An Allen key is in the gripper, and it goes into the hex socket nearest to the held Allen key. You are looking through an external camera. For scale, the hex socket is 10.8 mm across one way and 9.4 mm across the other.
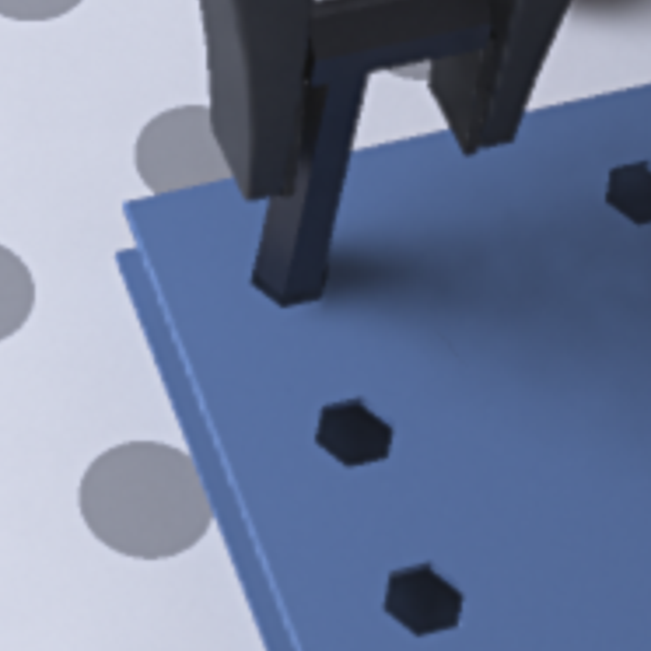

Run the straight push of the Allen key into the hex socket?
Yes. It's lined up and straight, so slide it straight in.
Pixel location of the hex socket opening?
(289,274)
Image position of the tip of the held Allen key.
(289,266)
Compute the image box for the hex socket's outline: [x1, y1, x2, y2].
[250, 241, 328, 307]
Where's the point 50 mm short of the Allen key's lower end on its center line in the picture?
(342,28)
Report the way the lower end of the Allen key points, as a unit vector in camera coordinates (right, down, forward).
[-0.03, 0.56, 0.83]
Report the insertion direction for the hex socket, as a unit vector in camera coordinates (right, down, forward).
[-0.02, 0.56, 0.83]
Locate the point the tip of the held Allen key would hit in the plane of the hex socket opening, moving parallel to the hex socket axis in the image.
(288,273)
